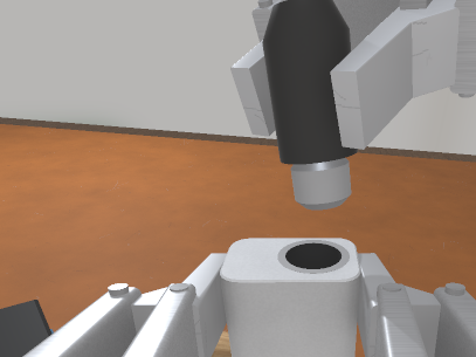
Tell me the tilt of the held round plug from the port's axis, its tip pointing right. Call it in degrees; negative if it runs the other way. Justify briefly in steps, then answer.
Tip at (323, 203)
30 mm back along its center line: (311, 93)
If it were straight, that would be at (325, 93)
The difference has a component of 13.4 px left
At about 3.83 px/mm, that's 13.4 / 3.83 = 3.5 mm
Its back end leans asin(3.5 / 30) = 7° that way, so its tip points right
Answer: +7
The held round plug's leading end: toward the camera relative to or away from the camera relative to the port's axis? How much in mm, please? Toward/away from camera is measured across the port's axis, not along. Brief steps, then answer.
Tip at (323, 203), port at (313, 255)
Gap along the axis ≈ 15.2 mm
Pushed straight in, it lands at (323, 249)
Its miss has a component of 5.9 px away from the camera
Scale that way ≈ 1.47 px/mm
Offset = 5.9 / 1.47 = 4.0 mm
Answer: away, 4.0 mm
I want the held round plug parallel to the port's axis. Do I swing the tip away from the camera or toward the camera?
away
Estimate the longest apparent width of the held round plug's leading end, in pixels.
39 px
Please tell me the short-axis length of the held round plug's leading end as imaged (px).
11 px
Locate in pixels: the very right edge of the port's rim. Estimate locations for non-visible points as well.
(341, 255)
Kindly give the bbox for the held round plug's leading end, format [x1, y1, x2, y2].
[304, 198, 343, 210]
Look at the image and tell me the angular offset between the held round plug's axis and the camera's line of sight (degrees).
74°
